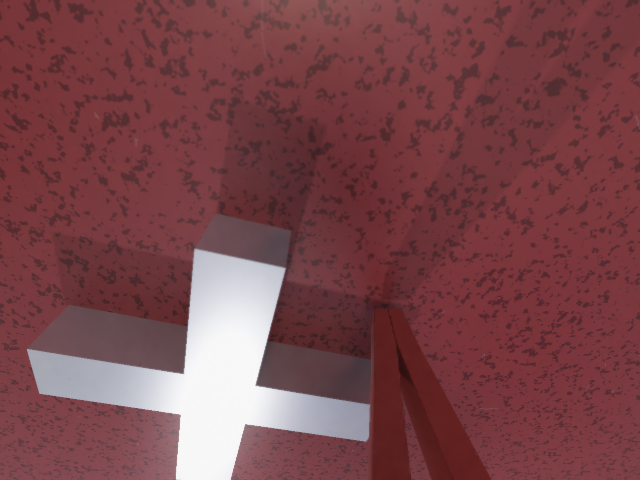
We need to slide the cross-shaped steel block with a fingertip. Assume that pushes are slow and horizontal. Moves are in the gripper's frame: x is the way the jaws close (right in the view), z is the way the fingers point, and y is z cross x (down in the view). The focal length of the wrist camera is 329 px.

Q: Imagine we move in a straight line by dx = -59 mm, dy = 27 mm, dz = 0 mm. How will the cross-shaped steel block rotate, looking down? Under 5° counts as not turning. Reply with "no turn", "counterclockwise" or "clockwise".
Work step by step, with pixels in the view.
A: The push goes from (385, 320) to (239, 364).
In the view, it goes mostly left.
The center of mass is at (223, 376). Projected to the push's height, it's at (226, 367).
The push's line passes through the center of mass.
Pushing left, through the center of mass, slides it with almost no turn.
Answer: no turn
